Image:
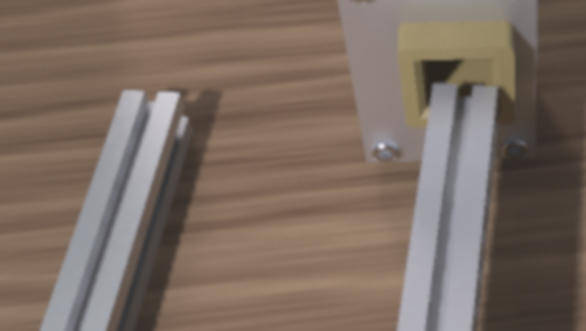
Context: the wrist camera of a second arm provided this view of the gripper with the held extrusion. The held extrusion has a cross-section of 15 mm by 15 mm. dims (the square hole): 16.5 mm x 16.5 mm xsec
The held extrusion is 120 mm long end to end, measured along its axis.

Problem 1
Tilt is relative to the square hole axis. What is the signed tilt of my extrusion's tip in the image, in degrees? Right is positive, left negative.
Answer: 6°
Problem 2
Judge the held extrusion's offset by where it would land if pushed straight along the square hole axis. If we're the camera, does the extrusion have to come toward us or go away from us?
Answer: toward us
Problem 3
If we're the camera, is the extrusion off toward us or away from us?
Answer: away from us
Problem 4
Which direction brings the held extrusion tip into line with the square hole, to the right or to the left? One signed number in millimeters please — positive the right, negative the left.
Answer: -1.8
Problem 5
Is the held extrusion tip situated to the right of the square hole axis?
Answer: yes
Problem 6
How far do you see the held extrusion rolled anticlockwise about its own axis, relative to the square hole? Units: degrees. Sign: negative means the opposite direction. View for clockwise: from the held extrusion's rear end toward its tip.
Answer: 0
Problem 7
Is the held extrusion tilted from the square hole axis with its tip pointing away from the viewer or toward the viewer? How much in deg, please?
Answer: 1° toward
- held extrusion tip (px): (466, 106)
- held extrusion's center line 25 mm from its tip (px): (456, 188)
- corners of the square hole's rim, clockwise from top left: (421, 65), (492, 63), (494, 111), (426, 113)
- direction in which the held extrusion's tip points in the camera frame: [0.05, -0.83, 0.55]
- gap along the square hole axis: 1.3 mm
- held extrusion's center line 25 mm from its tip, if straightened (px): (467, 187)
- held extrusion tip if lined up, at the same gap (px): (458, 93)
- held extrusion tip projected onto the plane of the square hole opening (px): (466, 102)
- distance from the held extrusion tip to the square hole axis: 5.1 mm
